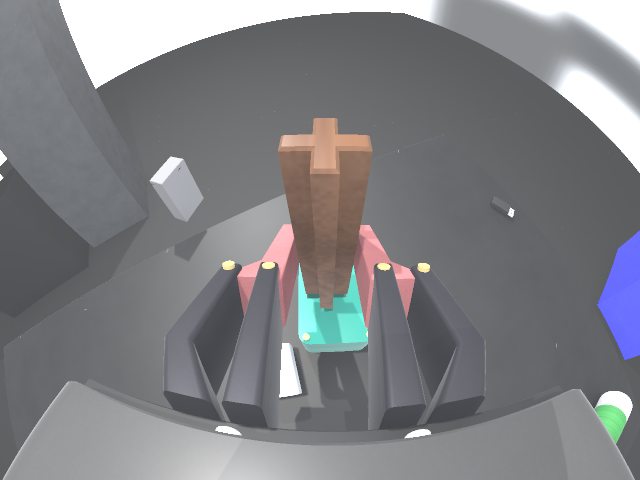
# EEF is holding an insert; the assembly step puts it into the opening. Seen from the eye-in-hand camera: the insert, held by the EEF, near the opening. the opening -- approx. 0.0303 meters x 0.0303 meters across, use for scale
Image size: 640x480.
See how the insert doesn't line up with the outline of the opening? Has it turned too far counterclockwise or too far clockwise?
clockwise
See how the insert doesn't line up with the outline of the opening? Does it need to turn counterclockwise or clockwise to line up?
counterclockwise
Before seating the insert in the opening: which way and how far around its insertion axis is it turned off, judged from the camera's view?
clockwise 3°
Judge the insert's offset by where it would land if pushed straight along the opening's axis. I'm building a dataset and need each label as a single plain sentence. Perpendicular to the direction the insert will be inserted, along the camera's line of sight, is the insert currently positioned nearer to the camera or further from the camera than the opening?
It is positioned nearer to the camera.
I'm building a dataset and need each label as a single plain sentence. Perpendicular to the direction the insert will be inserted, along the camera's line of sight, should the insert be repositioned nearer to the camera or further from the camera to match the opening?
It should be repositioned further from the camera.
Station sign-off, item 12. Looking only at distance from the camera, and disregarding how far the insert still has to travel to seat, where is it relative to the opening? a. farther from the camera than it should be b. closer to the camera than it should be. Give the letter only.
b
